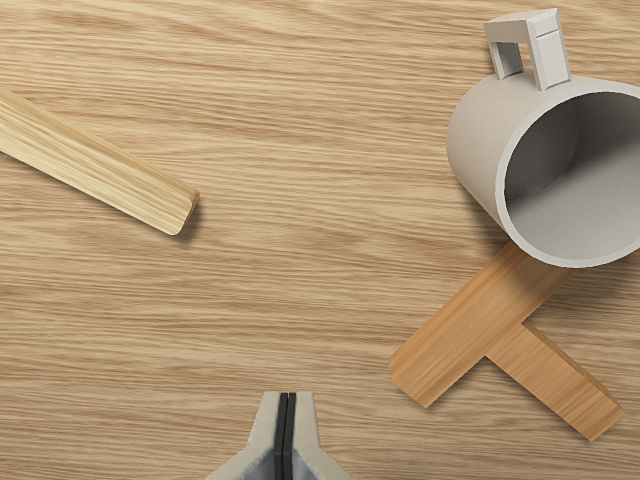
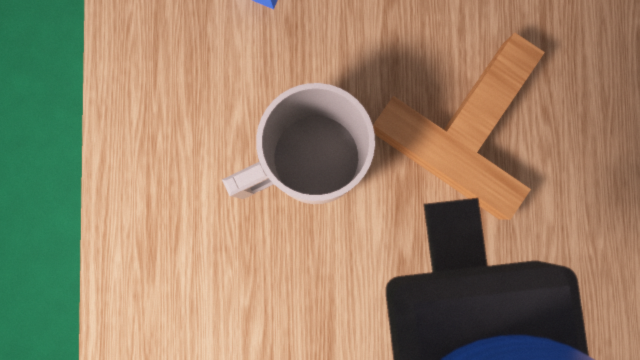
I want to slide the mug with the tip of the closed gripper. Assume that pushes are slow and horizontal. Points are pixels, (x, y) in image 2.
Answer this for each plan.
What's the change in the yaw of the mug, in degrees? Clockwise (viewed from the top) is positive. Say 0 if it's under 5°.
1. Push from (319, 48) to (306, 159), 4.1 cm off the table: 0
